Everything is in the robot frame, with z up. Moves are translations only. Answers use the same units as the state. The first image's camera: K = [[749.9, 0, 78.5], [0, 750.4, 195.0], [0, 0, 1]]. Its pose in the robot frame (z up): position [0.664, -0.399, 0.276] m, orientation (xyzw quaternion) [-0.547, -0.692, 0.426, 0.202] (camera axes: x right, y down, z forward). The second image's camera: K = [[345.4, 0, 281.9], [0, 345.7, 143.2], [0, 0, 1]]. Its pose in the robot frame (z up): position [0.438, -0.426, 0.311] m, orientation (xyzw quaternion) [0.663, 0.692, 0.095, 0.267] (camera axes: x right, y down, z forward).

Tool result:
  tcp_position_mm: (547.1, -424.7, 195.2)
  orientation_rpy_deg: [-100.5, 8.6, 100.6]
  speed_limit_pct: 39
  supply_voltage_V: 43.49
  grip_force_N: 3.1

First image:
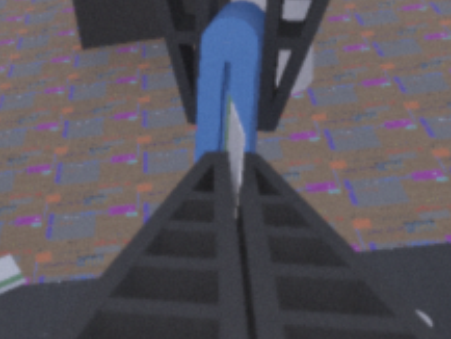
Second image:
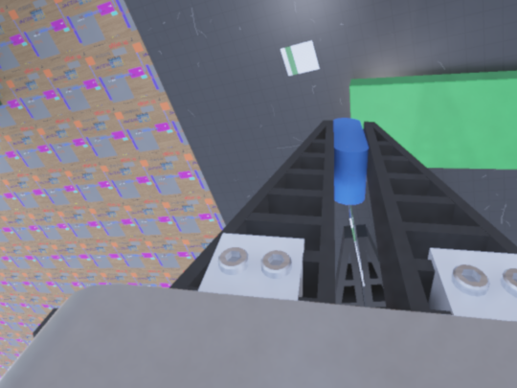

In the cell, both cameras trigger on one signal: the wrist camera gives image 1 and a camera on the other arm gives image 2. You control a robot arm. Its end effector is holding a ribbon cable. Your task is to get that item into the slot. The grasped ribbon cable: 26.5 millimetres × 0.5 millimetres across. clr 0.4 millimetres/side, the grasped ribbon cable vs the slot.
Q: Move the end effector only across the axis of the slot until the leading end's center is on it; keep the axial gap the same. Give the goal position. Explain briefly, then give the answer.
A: Now at (547.1, -424.7, 195.2)
Move by (-0.3, -1.9, 1.9)
x: 547.1 - 0.3 = 546.8
y: -424.7 - 1.9 = -426.6
z: 195.2 + 1.9 = 197.1
So: (546.8, -426.6, 197.1)
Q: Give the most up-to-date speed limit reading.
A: 39%
